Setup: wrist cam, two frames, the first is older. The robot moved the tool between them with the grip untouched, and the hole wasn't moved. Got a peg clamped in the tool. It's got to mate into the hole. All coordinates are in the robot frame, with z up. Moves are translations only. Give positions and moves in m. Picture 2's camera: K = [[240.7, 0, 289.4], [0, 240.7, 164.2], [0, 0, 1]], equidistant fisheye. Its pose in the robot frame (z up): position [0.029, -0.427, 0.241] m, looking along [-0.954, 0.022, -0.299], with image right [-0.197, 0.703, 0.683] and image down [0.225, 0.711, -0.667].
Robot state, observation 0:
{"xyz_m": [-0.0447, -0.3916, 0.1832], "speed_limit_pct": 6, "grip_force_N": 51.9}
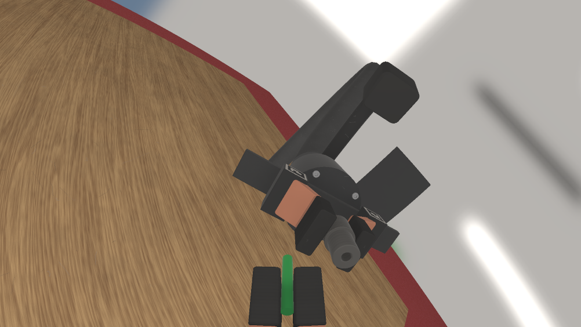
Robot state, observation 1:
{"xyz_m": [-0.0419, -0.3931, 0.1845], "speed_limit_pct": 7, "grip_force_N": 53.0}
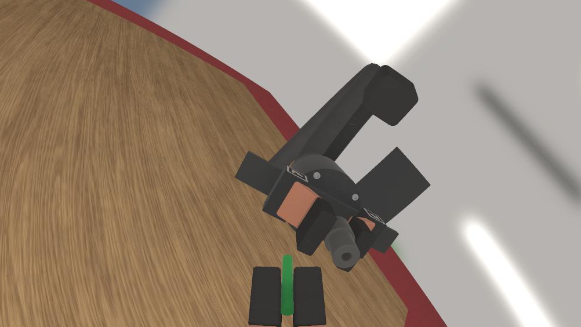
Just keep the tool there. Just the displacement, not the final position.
[0.0000, 0.0000, 0.0000]
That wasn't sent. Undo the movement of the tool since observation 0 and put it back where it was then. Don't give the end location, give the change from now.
[-0.0028, 0.0015, -0.0013]
